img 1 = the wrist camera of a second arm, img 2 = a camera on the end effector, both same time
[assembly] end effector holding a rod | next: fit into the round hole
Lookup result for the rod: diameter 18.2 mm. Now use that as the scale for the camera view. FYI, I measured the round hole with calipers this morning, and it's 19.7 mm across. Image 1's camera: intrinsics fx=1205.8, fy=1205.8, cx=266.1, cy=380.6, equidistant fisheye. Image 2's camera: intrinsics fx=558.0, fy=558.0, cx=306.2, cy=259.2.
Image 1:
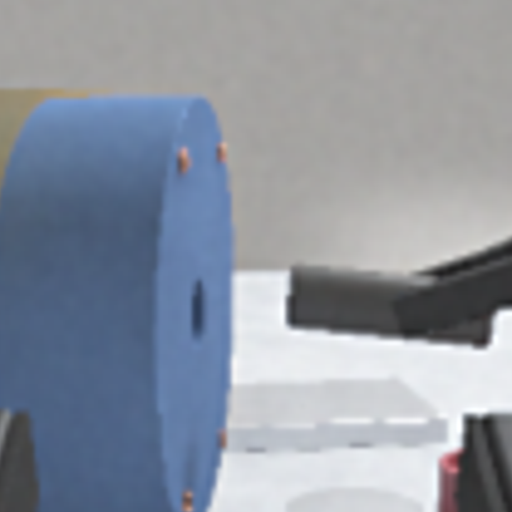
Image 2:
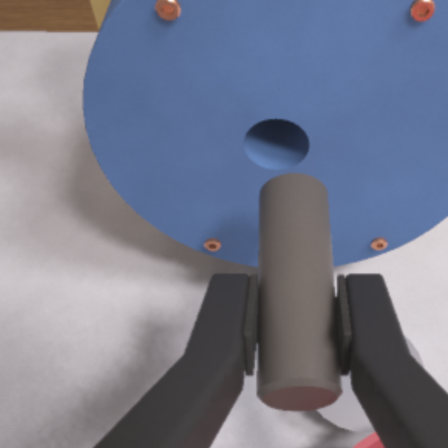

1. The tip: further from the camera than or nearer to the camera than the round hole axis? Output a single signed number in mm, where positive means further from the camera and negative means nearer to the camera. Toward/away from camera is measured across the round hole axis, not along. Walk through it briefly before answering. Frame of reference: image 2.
Image 2: tip at (293, 192), round hole at (276, 145)
Image 1: tip at (288, 296), round hole at (198, 314)
Let g be the gap along the axis, d the offset away from image 2's camera, and s the offset to the right in image 2
s ≈ 4.9 mm
In image 2 it looks 12.2 mm out along the axis: 0.65 g + 0.76 d - 0.02 s = 12.2
In image 1 it looks 24.6 mm out along the axis: 0.98 g + 0.03 d + 0.17 s = 24.6
Solving: g = 24.4 mm, d = -4.7 mm
=> -4.7
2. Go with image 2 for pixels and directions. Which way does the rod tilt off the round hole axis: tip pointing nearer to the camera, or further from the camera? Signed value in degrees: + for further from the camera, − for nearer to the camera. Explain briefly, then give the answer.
If it were straight, the rod would be seen about 46° from end-on
It's seen about 50° from end-on
Its back end leans 50 - 46 = 4° further from the camera, so its tip points nearer to the camera
=> -4
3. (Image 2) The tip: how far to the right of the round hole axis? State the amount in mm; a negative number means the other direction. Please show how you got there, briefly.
Tip at (293, 192), round hole at (276, 145)
Gap along the axis ≈ 24.3 mm
Pushed straight in, it lands at (293, 132)
Its miss has a component of 16.5 px to the right
Scale that way ≈ 3.39 px/mm
Offset = 16.5 / 3.39 = 4.9 mm
=> 4.9
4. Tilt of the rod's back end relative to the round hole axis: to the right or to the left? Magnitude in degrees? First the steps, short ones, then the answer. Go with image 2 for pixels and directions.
Tip at (293, 192)
50 mm back along its center line: (299, 371)
If it were straight, that would be at (294, 363)
The difference has a component of 5.3 px to the right
At about 4.68 px/mm, that's 5.3 / 4.68 = 1.1 mm
Its back end leans asin(1.1 / 50) = 1° that way, so its tip points to the left
=> right, 1°
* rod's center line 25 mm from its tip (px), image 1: (379, 305)
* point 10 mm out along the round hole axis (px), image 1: (234, 315)
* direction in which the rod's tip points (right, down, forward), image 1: [-0.99, -0.10, 0.08]
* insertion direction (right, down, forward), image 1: [-0.99, -0.03, 0.12]
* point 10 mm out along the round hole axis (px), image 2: (276, 168)
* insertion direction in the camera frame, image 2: [-0.02, -0.79, 0.61]
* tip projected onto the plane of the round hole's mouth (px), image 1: (201, 294)
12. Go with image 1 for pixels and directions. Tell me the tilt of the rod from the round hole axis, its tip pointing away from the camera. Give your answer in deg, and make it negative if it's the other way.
-2
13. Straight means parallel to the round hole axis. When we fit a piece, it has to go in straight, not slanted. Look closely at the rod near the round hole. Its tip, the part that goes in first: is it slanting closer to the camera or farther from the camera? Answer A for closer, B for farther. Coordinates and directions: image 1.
A
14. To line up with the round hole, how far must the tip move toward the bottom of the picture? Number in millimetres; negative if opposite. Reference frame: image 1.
5.4
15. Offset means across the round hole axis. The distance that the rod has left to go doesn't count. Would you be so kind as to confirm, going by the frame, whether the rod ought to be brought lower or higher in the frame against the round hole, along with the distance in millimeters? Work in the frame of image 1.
Lower, 5.4 mm
